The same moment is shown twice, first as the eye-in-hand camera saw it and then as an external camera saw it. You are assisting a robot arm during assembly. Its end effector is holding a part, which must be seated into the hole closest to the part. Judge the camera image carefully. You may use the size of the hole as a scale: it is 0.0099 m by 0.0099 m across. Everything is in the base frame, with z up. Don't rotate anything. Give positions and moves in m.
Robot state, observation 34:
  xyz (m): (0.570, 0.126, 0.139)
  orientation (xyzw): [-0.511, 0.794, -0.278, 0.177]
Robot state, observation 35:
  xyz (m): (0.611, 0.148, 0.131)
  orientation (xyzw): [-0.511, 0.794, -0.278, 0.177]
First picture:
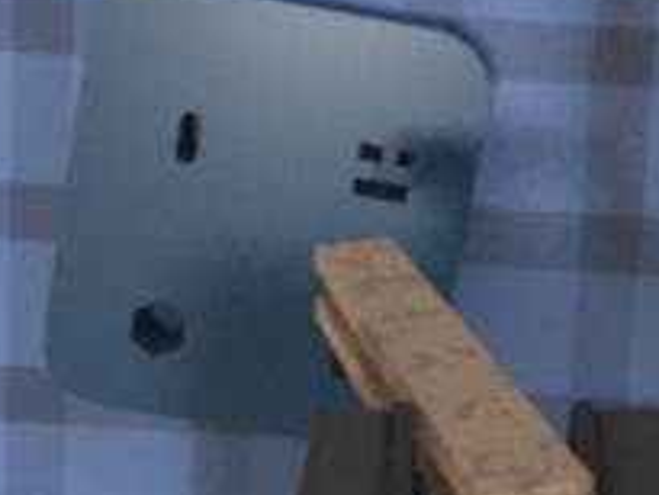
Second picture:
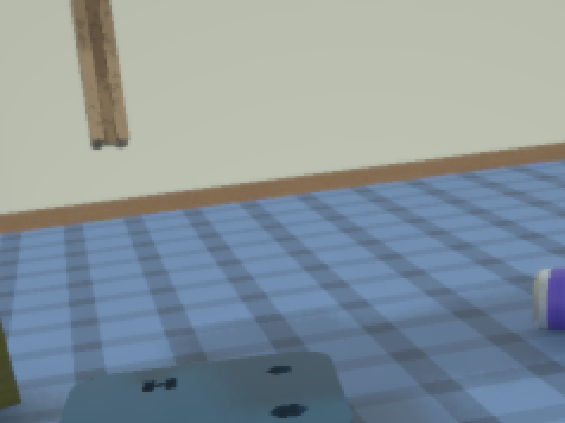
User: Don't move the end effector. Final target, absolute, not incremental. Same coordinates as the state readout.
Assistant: (0.611, 0.148, 0.131)
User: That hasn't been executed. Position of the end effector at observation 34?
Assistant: (0.570, 0.126, 0.139)
